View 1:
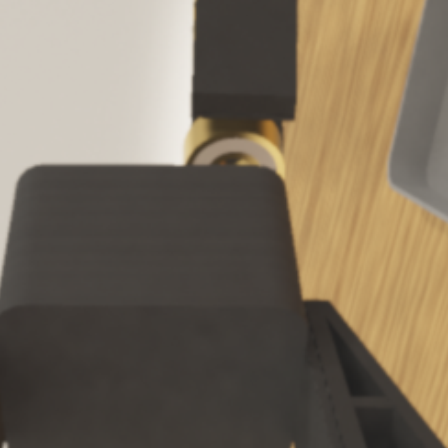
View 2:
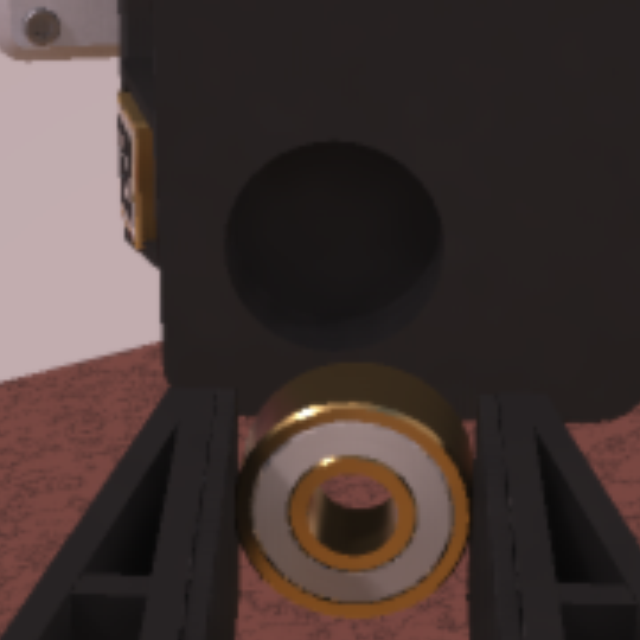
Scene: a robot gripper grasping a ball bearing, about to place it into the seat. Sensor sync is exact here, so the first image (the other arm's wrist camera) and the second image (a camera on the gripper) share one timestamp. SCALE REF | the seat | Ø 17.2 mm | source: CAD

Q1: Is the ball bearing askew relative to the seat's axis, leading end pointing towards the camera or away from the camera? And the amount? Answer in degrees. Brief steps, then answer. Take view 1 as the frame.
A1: Leading end at [233, 174]
10 mm back along its center line: [231, 138]
If it were straight, that would be at [230, 140]
The difference has a component of 2.7 px towards the camera
At about 5.13 px/mm, that's 2.7 / 5.13 = 0.5 mm
Its rear end leans asin(0.5 / 10) = 3° that way, so its leading end points away from the camera
Final answer: Away, 3°

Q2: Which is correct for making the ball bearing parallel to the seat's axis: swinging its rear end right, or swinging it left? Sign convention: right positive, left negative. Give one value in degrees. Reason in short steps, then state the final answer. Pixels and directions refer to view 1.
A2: Leading end at [233, 174]
10 mm back along its center line: [231, 138]
If it were straight, that would be at [230, 140]
The difference has a component of 0.4 px right
At about 5.99 px/mm, that's 0.4 / 5.99 = 0.1 mm
Its rear end leans asin(0.1 / 10) = 1° that way, so its leading end points left
Final answer: -1

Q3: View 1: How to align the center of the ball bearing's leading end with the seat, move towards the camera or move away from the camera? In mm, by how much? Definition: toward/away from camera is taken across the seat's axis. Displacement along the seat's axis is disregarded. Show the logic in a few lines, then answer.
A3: View 1: leading end at [233, 174], seat at [180, 243]
View 2: leading end at [358, 469], seat at [334, 248]
Let g be the gap along the axis, d the offset away from view 1's camera, and s the offset to the right in view 1
s ≈ 8.7 mm
In view 1 it looks 10.9 mm out along the axis: 0.61 g - 0.79 d + 0.04 s = 10.9
In view 2 it looks 2.5 mm across the axis (right is positive): 1.0 d - 0.06 s = 2.5
Solving: g = 21.2 mm, d = 3.0 mm
Final answer: Towards, 3.0 mm
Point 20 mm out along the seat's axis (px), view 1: [178, 167]
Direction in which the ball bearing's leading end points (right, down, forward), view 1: [-0.02, 0.73, -0.68]
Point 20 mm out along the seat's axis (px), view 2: [329, 344]
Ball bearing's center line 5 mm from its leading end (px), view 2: [354, 500]
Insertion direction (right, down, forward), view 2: [0.02, -0.47, 0.88]
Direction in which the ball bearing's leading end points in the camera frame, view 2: [0.08, -0.47, 0.88]
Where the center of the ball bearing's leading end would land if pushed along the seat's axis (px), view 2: [360, 355]
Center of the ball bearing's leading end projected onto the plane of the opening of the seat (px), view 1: [241, 256]
